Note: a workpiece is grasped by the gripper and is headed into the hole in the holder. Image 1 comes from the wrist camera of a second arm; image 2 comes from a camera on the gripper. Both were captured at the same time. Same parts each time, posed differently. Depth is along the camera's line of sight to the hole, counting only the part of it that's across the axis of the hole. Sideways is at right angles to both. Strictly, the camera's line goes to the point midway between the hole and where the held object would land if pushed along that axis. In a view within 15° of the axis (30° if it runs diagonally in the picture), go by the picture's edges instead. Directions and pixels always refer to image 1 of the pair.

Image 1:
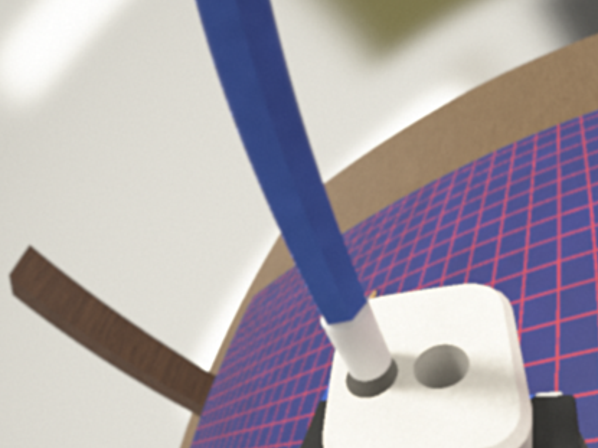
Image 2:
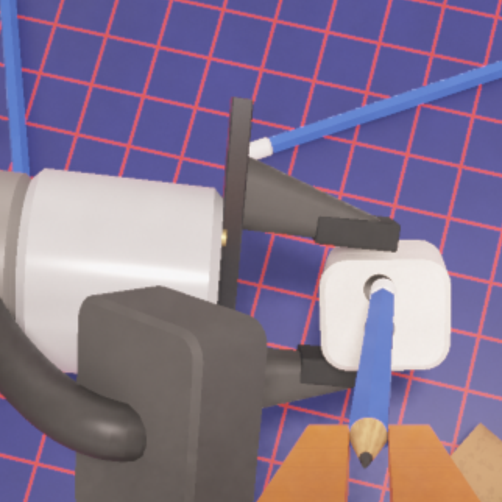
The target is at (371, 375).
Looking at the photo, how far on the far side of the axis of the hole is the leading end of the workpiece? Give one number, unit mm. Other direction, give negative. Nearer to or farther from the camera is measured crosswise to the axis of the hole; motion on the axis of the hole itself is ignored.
1
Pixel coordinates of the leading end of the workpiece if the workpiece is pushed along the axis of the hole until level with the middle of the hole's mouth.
(372, 368)

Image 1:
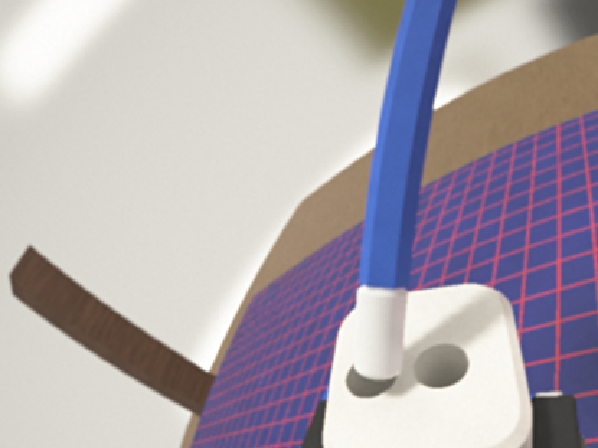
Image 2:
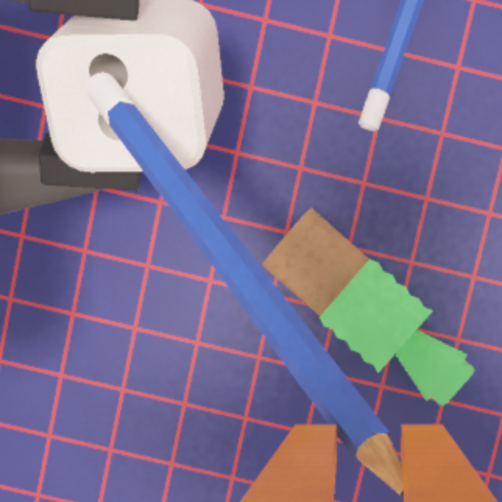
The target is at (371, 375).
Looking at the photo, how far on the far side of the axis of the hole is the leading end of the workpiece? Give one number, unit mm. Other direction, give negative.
-3
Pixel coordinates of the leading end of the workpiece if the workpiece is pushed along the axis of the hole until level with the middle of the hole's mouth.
(382, 382)

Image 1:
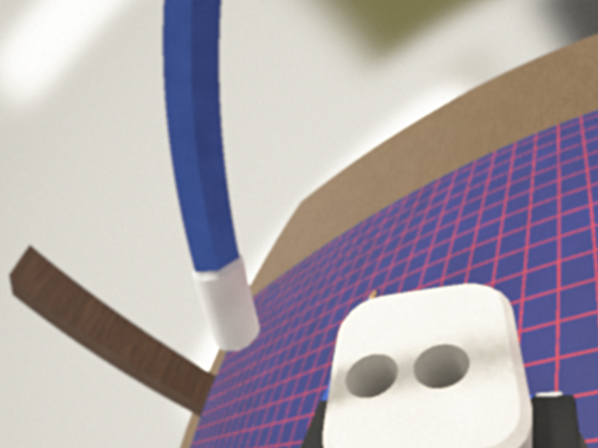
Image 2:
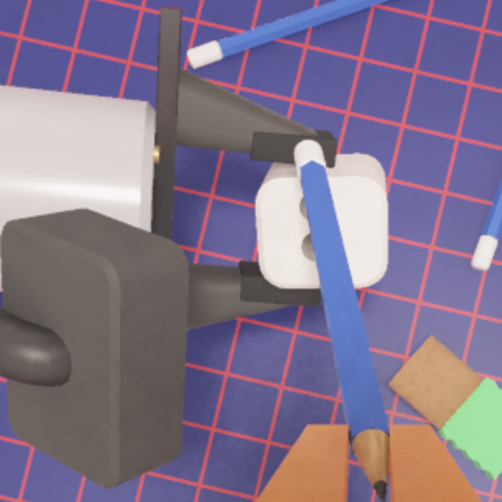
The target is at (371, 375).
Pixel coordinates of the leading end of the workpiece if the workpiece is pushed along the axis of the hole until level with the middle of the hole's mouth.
(277, 391)

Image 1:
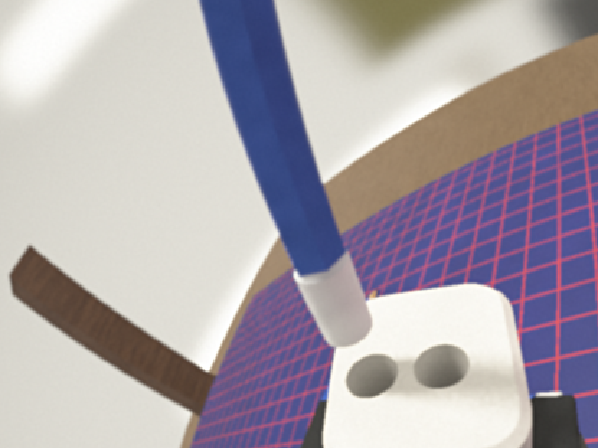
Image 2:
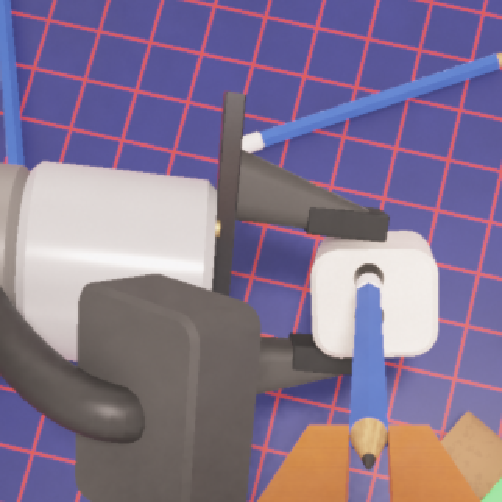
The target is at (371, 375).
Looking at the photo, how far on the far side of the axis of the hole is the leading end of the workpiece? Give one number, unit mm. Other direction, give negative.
0
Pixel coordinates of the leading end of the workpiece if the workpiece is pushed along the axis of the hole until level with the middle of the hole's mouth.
(371, 375)

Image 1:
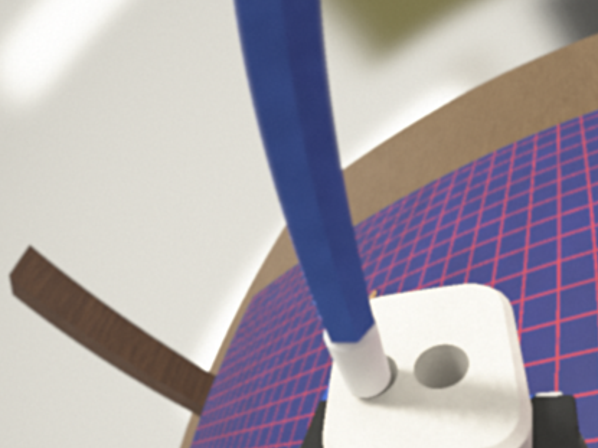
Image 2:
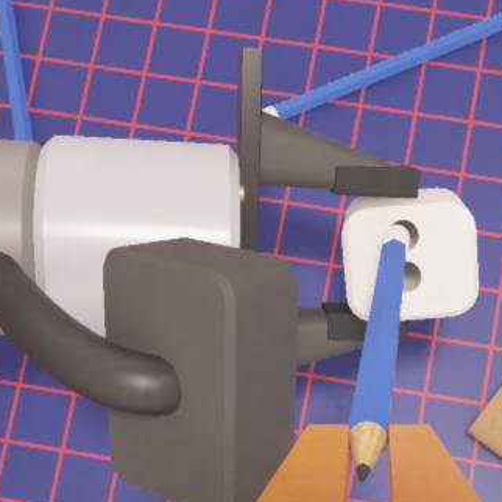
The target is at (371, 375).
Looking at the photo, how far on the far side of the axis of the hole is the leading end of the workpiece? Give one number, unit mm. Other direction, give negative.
-2
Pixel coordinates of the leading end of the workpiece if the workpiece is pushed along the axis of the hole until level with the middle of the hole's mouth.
(370, 384)
